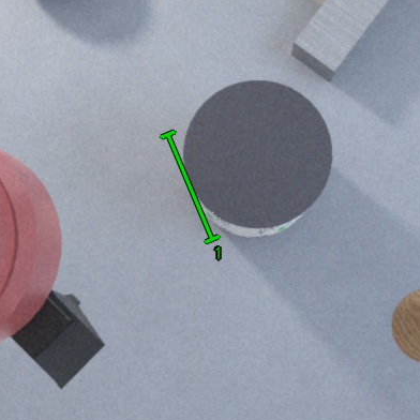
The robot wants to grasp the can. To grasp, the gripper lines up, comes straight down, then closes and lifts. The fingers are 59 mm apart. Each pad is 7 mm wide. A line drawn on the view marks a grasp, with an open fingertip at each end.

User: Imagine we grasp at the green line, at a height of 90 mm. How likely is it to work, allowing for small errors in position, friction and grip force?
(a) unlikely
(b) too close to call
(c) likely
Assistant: a
